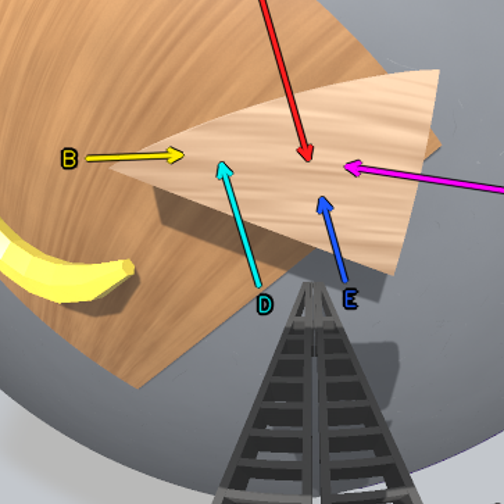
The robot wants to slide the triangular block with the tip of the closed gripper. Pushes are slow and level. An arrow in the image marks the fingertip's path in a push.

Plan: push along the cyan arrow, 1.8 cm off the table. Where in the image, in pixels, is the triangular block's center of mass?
(308, 160)

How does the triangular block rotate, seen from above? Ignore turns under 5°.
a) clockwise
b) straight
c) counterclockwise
a
